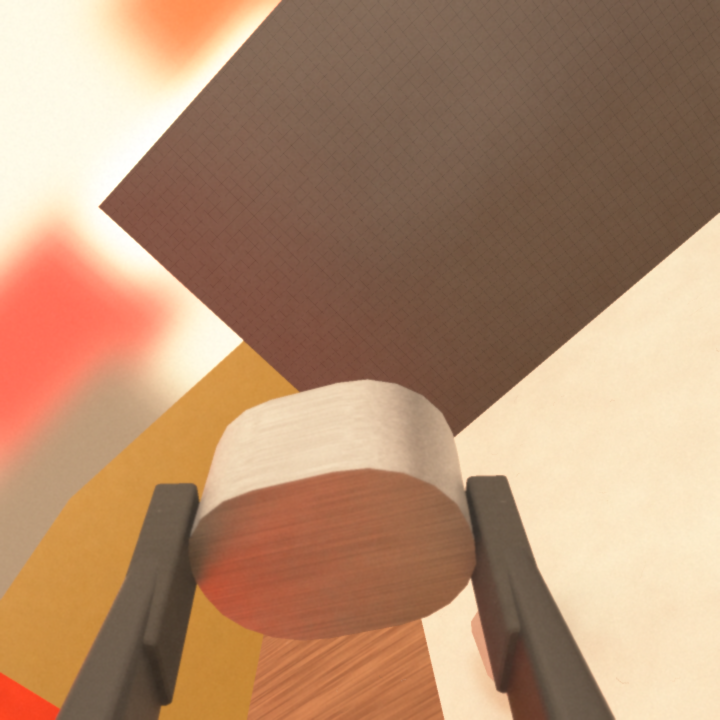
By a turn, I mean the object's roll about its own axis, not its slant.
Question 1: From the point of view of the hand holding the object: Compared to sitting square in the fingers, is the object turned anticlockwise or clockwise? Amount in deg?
17.3 degrees anticlockwise

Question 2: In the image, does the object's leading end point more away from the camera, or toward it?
Away

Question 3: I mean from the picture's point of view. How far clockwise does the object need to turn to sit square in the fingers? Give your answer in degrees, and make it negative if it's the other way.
17.3

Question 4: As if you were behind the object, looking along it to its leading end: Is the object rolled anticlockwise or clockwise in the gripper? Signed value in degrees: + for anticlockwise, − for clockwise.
17.3

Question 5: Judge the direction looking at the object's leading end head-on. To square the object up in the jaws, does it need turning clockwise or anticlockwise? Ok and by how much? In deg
17.3 degrees anticlockwise
